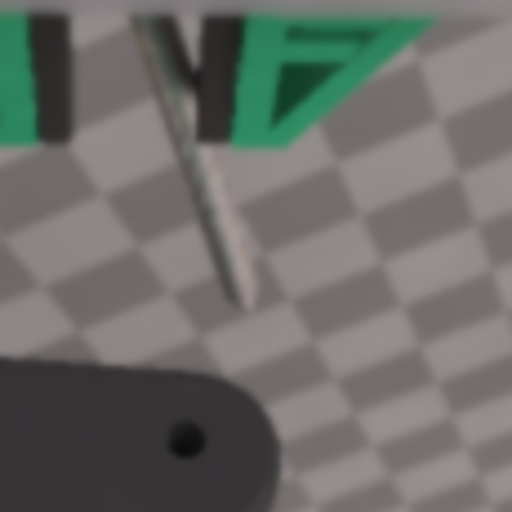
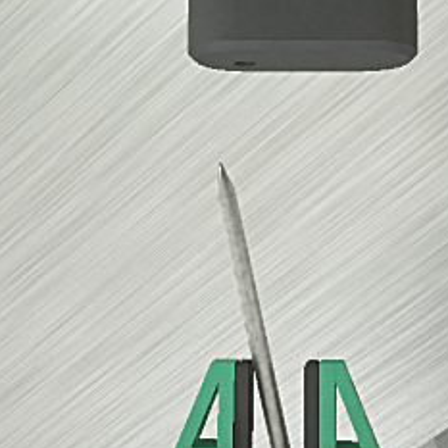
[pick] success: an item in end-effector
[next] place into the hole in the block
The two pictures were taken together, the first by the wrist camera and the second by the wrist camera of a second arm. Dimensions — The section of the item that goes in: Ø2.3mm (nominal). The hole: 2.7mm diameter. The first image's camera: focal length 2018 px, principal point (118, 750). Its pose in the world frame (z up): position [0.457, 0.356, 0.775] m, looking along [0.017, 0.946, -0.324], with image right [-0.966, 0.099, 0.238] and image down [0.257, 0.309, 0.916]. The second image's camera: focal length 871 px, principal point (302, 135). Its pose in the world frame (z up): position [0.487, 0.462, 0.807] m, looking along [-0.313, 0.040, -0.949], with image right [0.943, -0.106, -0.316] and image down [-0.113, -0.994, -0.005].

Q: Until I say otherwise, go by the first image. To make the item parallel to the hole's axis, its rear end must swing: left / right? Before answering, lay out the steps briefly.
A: Tip at (247, 312)
20 mm back along its center line: (189, 128)
If it were straight, that would be at (271, 149)
The difference has a component of 84.6 px left
At about 19.42 px/mm, that's 84.6 / 19.42 = 4.4 mm
Its rear end leans asin(4.4 / 20) = 13° that way, so its tip points right
Final answer: right
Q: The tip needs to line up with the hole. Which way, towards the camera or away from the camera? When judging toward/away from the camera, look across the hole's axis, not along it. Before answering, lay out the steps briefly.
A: The first image: tip at (247, 312), hole at (185, 440)
The second image: tip at (219, 162), hole at (244, 63)
Let g be the gap along the axis, d the offset away from the first image's camera, and s the offset to the right in the first image
s ≈ 2.9 mm
In the first image it looks 8.0 mm out along the axis: 0.35 g + 0.94 d - 0.03 s = 8.0
In the second image it looks 11.7 mm out along the axis: 0.97 g + 0.22 d + 0.01 s = 11.7
Solving: g = 11.0 mm, d = 4.5 mm
Final answer: towards
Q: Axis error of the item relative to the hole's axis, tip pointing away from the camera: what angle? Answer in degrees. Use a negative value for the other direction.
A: -3
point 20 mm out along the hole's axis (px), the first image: (197, 314)
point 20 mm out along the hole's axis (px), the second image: (242, 237)
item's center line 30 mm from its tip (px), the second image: (273, 414)
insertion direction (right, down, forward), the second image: [0.00, -0.99, 0.14]
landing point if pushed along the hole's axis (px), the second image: (220, 71)
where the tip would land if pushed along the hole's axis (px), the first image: (237, 381)
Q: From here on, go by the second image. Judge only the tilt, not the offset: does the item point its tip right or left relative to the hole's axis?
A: left
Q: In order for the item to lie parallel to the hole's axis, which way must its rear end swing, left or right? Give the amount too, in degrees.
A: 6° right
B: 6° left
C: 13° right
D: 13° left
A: D
